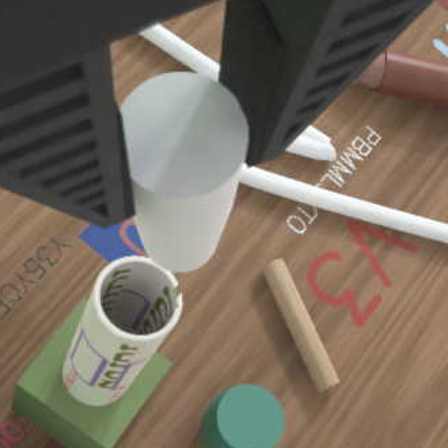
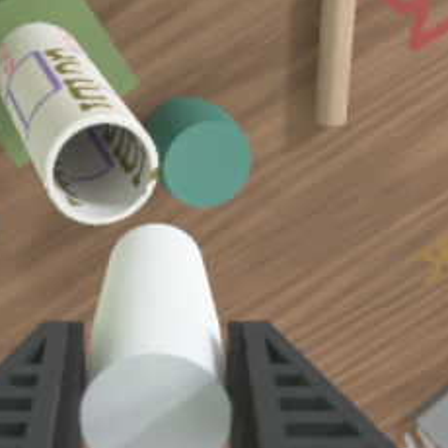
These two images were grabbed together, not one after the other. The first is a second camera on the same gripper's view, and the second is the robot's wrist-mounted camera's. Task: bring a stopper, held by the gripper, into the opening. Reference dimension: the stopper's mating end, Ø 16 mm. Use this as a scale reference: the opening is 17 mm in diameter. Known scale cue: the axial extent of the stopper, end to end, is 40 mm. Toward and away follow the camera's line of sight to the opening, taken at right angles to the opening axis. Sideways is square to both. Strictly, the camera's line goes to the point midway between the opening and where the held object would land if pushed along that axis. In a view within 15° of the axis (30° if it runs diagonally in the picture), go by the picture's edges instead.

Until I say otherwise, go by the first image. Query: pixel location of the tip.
(179,236)
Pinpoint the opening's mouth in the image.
(138,297)
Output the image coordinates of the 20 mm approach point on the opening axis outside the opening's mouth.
(158,263)
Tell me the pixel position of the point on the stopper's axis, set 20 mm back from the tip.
(180,193)
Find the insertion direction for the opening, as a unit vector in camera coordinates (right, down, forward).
[-0.23, 0.25, 0.94]
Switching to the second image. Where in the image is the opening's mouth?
(102,171)
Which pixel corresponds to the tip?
(155,266)
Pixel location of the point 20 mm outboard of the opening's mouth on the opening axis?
(130,216)
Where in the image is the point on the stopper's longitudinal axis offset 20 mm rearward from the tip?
(155,333)
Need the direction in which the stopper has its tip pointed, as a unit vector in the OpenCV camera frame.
[0.00, -0.44, 0.90]
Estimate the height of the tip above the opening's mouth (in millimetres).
35.9
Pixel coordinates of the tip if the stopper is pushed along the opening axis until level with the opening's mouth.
(102,178)
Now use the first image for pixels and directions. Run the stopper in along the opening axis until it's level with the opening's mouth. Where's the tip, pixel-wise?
(140,303)
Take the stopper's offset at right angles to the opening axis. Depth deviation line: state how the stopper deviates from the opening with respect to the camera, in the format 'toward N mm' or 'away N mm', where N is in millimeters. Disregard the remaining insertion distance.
toward 0.9 mm
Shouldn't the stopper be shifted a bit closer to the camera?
No
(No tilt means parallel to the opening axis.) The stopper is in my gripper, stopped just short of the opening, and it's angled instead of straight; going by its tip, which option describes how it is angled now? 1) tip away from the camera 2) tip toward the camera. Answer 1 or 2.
1
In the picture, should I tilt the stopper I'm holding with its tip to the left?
Yes
